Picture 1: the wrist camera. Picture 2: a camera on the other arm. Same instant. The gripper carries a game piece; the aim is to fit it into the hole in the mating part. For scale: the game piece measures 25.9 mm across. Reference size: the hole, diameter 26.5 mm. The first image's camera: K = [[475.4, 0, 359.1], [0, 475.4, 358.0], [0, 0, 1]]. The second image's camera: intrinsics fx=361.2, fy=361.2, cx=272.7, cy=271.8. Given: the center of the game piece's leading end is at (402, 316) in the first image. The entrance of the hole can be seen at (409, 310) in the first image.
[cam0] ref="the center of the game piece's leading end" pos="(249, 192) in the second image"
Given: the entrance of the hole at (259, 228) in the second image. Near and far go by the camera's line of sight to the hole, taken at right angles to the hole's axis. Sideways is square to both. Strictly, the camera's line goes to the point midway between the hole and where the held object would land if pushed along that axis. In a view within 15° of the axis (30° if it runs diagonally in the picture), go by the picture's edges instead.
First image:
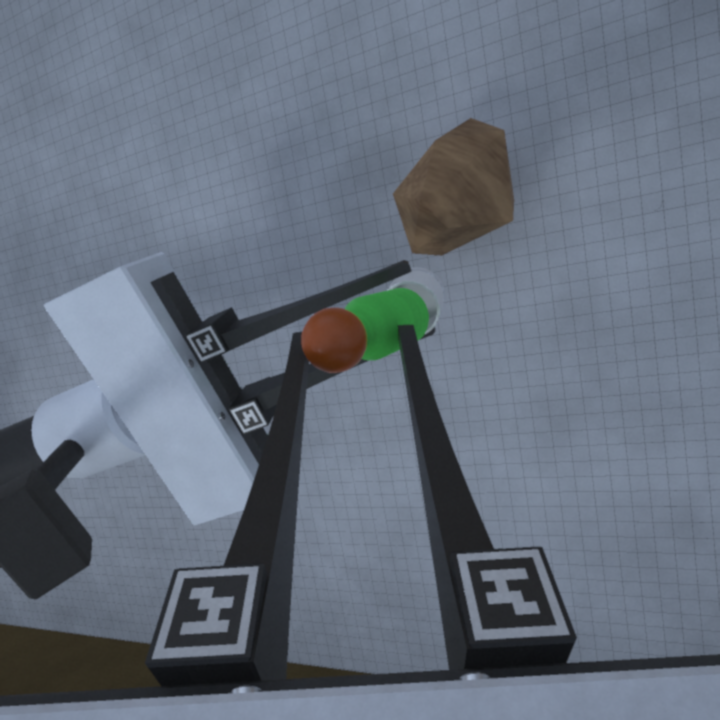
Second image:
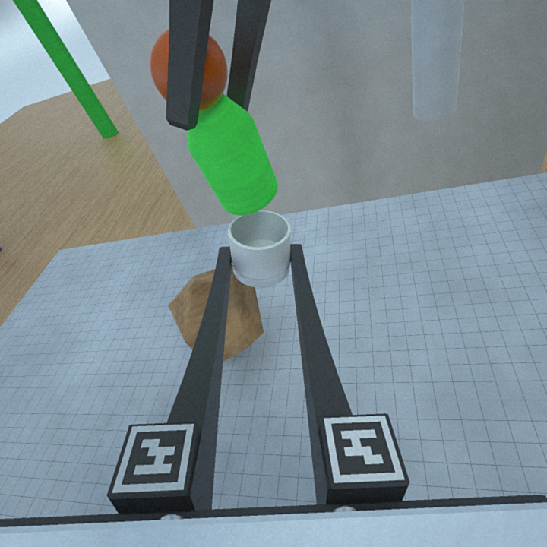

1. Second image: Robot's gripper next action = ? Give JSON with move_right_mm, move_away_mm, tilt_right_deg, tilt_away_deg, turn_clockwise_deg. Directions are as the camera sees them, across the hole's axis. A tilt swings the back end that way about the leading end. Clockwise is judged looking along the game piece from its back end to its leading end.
{"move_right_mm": 3.4, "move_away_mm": -1.3, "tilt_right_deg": 16, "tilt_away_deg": 11, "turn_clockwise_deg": 0}
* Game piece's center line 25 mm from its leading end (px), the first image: (375, 326)
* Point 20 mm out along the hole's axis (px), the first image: (402, 325)
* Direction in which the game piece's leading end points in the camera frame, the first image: [0.52, -0.23, 0.82]
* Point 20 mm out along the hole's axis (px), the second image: (257, 191)
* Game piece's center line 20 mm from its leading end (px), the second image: (231, 156)
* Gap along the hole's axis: 19 mm
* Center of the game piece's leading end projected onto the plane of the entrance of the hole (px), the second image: (251, 227)
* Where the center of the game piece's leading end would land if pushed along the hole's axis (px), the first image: (409, 303)
